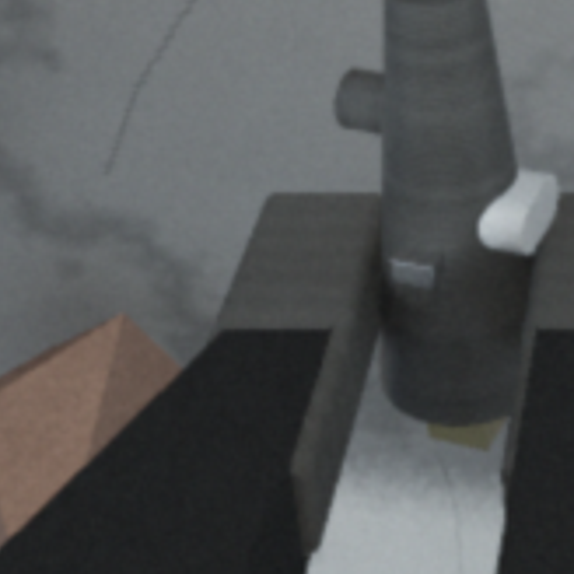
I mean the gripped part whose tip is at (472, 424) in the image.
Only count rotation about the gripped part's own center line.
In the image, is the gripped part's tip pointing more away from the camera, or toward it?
away
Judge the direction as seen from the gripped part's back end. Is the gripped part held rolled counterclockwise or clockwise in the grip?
clockwise
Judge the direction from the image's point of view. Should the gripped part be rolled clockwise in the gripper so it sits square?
no
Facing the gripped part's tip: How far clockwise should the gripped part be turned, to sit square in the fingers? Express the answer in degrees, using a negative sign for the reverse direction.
17
